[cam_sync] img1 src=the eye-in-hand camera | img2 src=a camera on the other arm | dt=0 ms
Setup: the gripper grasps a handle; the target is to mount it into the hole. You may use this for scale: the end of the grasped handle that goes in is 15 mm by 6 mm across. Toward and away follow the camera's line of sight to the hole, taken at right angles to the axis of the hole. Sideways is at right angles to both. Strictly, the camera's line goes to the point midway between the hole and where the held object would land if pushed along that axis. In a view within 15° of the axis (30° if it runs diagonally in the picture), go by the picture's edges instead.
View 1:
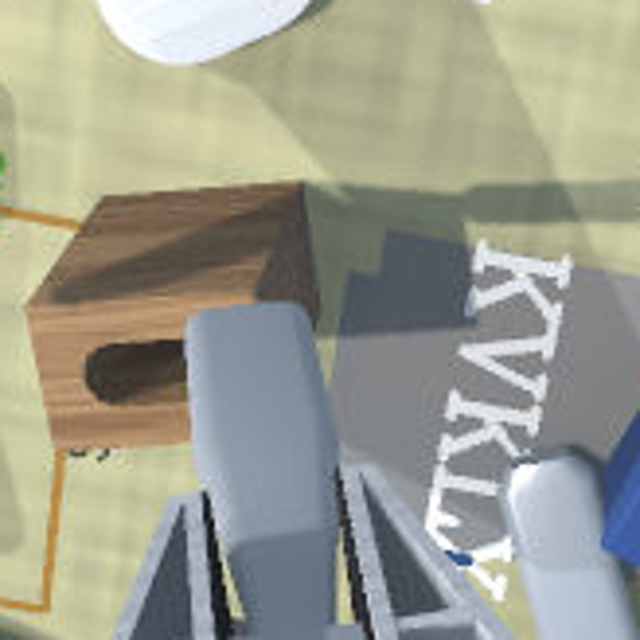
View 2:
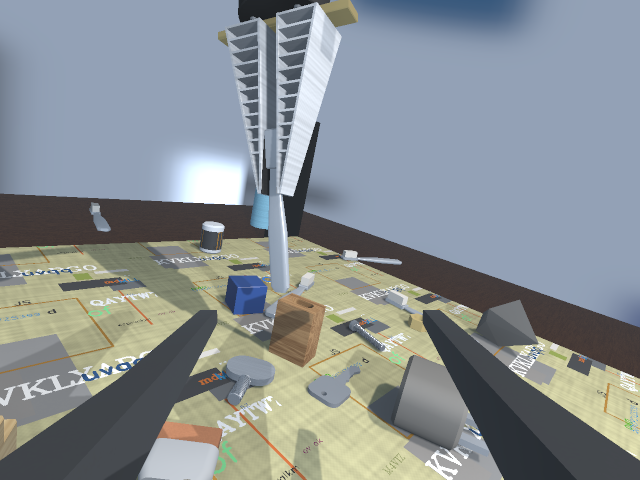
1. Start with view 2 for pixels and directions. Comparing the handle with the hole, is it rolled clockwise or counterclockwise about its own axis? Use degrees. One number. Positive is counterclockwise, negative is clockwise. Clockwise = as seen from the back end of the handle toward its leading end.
-4
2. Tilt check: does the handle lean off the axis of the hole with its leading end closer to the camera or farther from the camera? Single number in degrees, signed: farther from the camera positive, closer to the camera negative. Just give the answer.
-3
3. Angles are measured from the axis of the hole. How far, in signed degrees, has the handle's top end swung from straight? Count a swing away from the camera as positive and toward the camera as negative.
+3°
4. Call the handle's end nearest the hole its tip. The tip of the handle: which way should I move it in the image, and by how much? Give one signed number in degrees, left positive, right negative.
13°
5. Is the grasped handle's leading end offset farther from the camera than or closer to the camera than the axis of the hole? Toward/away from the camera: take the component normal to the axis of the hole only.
Closer
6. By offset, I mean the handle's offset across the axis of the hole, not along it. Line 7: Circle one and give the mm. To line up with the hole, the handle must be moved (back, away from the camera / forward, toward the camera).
Back, away from the camera, 2 mm
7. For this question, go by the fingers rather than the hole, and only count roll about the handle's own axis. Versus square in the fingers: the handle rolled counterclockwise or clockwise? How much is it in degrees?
Clockwise, 4°
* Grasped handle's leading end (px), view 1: (246, 318)
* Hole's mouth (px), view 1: (152, 372)
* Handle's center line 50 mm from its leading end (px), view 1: (270, 477)
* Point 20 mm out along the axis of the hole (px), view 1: (116, 443)
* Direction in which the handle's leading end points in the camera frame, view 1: [-0.17, -0.32, 0.93]
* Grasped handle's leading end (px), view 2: (280, 291)
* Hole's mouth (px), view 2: (302, 303)
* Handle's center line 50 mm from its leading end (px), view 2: (277, 222)
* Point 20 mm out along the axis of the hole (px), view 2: (307, 277)
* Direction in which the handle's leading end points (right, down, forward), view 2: [0.03, 0.99, 0.17]
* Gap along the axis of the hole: 6 mm
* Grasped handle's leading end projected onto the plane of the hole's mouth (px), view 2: (279, 299)
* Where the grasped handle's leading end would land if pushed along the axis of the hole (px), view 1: (254, 299)
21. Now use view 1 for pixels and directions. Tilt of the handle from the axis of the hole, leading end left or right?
Left
